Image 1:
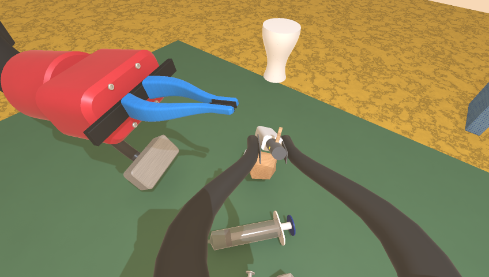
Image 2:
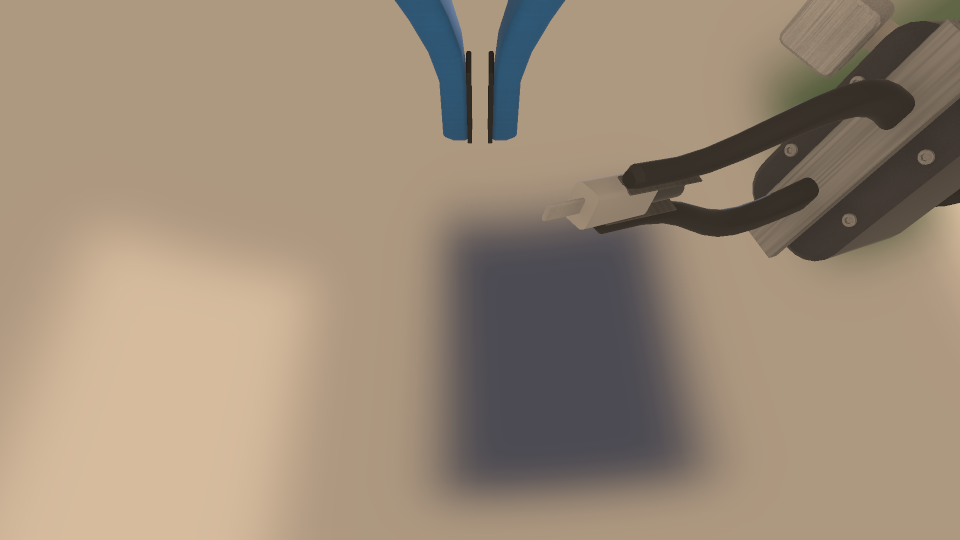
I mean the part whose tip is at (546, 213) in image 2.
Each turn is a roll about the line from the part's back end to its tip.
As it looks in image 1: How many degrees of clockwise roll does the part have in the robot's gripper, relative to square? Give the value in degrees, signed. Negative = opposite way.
+13

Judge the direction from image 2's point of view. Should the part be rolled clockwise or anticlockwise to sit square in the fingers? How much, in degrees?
Clockwise, 13 deg

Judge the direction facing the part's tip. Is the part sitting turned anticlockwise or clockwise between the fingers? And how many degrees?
Anticlockwise, 13 deg
